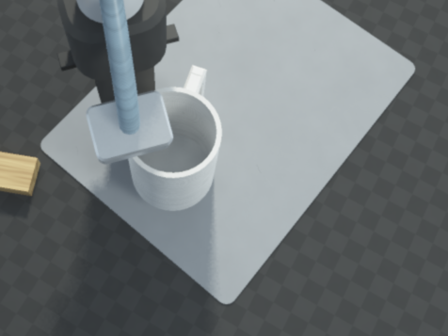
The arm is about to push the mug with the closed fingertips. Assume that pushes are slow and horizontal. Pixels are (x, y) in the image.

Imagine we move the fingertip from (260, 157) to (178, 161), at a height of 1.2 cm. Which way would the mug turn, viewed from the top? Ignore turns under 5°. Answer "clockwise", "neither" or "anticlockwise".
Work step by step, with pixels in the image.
In the image, it goes mostly left.
The center of mass is at (175, 148). Projected to the push's height, it's at (175, 159).
The push's line passes through the center of mass.
Pushing left, through the center of mass, slides it with almost no turn.
Answer: neither
